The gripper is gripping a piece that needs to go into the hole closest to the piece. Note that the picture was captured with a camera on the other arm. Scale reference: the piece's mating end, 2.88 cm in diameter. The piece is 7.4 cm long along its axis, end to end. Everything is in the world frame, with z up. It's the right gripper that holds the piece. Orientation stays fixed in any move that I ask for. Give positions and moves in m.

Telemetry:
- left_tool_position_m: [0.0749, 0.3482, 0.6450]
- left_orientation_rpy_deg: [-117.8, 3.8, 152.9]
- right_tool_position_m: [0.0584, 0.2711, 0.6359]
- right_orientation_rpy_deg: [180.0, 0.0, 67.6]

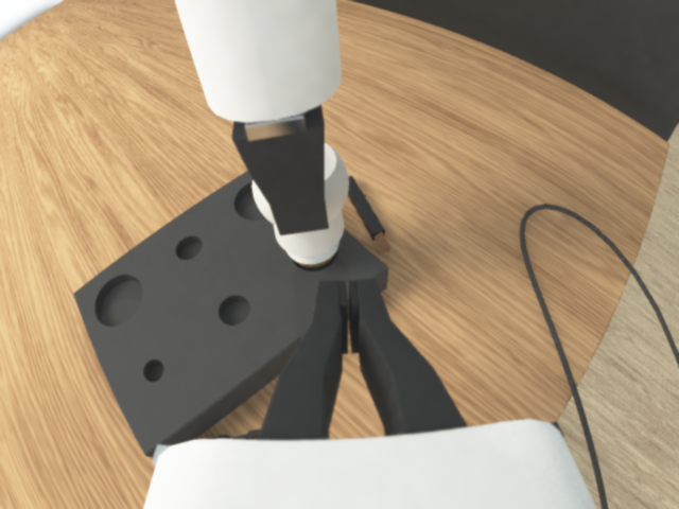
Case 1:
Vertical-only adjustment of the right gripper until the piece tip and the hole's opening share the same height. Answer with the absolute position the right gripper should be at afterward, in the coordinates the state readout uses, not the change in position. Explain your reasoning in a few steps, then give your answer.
Now at [0.0584, 0.2711, 0.6359]
Move by [0.0000, 0.0000, -0.0020]
x: 0.0584 + 0.0000 = 0.0584
y: 0.2711 + 0.0000 = 0.2711
z: 0.6359 - 0.0020 = 0.6339
Answer: [0.0584, 0.2711, 0.6339]

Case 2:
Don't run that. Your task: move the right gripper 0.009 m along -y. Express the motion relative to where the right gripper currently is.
[0.0000, -0.0090, 0.0000]
